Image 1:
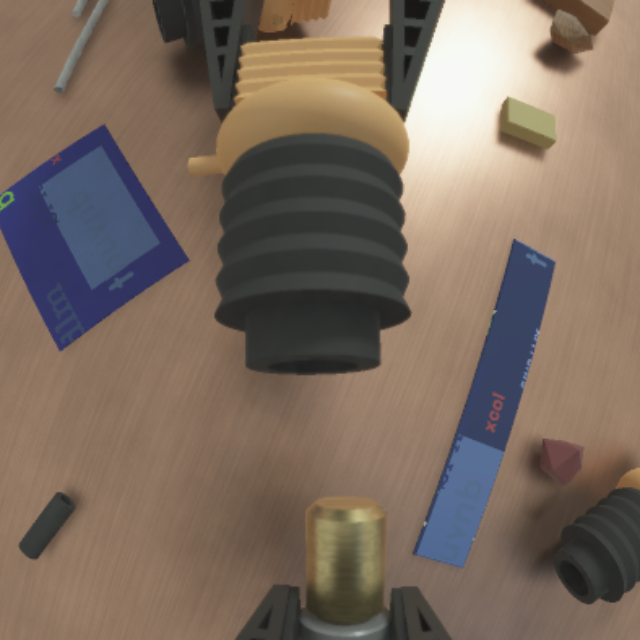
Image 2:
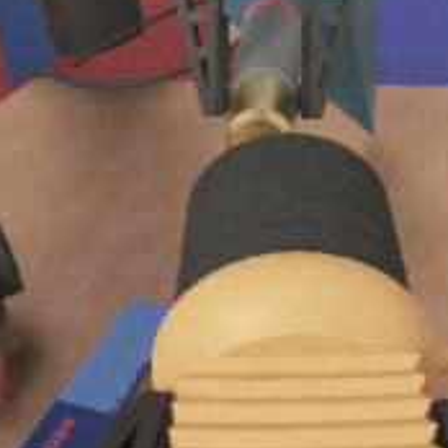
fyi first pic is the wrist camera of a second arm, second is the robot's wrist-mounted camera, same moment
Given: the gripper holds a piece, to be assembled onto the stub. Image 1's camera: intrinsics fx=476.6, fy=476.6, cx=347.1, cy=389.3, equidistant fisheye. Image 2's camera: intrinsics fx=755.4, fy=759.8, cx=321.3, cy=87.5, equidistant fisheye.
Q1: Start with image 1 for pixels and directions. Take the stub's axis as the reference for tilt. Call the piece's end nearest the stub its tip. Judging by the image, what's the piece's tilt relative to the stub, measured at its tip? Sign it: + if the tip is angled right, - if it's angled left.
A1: 1.9°

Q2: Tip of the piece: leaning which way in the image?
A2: Right

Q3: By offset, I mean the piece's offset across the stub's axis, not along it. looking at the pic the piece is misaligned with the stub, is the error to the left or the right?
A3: to the left

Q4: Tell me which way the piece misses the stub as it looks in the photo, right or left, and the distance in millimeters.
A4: Left, 7.3 millimeters

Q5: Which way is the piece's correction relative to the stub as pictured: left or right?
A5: Right

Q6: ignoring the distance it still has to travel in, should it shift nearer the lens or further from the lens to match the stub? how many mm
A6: further from the lens, 2.0 mm

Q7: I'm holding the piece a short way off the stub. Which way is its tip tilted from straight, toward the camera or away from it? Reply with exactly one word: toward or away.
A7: toward
